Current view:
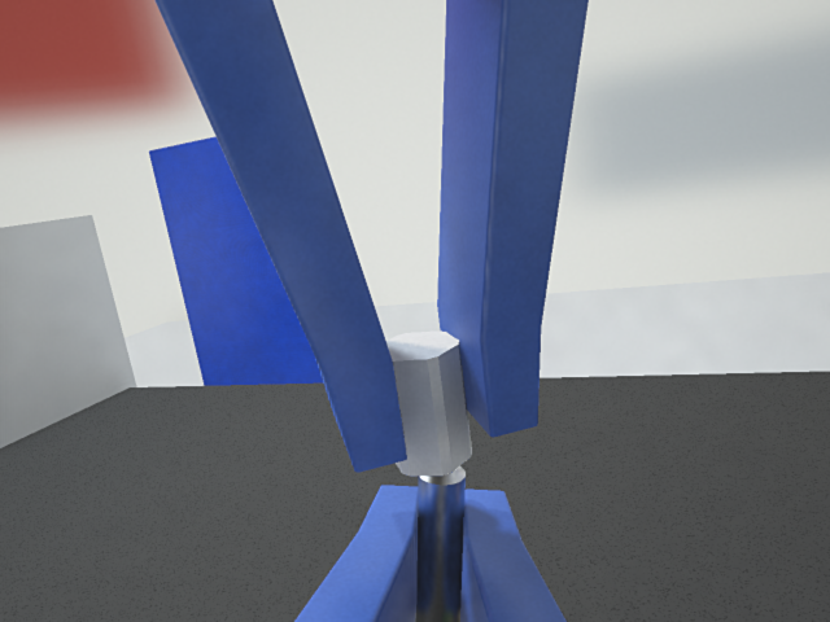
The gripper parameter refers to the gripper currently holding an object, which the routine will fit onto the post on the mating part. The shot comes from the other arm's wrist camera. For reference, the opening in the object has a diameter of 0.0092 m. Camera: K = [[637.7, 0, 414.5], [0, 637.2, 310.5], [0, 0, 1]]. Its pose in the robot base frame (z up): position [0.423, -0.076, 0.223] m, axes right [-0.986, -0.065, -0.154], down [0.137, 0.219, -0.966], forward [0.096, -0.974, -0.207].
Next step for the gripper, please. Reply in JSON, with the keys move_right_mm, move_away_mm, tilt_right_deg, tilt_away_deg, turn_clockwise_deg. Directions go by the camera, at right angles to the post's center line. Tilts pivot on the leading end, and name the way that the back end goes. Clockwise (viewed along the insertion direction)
{"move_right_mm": 1.9, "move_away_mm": 4.6, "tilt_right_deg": 8, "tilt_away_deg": 3, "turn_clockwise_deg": 0}

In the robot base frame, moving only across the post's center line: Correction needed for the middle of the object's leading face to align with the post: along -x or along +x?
-x

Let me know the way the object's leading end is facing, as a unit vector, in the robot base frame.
[0.03, -0.08, -1.00]

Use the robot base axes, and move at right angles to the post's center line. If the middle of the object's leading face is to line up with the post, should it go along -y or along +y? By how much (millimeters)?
4.6 mm -y
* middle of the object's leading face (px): (432, 456)
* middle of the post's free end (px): (442, 465)
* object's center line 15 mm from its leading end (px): (421, 380)
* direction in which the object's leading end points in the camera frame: [0.13, 0.95, 0.29]
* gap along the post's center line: 4.2 mm
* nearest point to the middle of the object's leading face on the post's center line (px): (442, 445)
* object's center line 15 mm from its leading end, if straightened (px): (433, 378)
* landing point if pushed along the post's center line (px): (431, 477)
